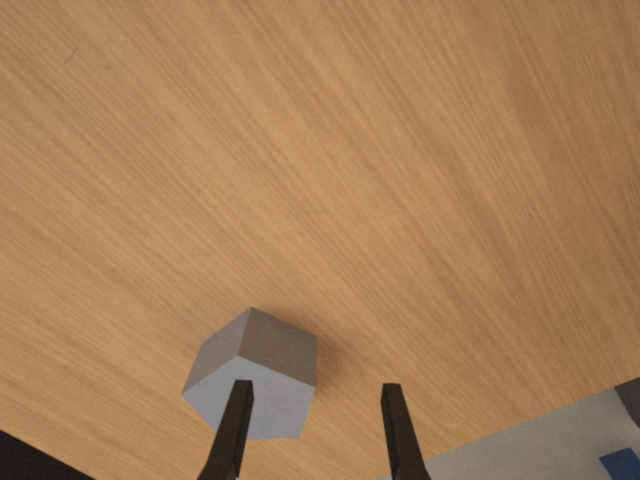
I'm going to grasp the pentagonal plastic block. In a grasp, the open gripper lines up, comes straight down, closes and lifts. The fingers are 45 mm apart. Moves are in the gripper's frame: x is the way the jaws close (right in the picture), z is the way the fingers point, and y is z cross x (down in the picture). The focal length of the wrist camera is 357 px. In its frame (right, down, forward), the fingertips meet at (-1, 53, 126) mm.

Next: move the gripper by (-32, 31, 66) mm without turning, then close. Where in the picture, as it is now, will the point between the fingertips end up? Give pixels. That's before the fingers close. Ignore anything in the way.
(261, 325)

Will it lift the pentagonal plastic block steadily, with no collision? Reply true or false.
false

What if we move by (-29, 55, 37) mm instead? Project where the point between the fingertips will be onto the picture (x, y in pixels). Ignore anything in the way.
(261, 400)

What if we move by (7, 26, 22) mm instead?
(332, 388)

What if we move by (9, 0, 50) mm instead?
(338, 301)
